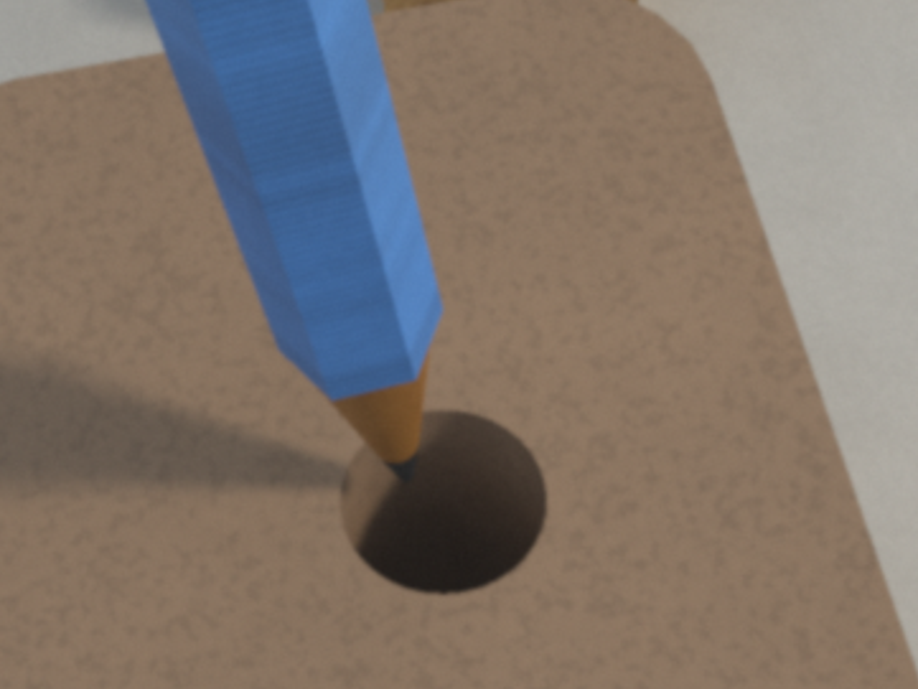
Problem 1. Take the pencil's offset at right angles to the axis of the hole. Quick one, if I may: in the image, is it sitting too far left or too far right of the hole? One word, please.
left
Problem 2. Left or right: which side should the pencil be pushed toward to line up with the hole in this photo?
right
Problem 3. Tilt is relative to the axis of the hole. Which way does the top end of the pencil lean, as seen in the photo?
Left
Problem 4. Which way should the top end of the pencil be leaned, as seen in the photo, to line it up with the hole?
Right
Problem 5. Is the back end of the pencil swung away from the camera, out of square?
Yes
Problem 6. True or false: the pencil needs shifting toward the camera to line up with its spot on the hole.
True
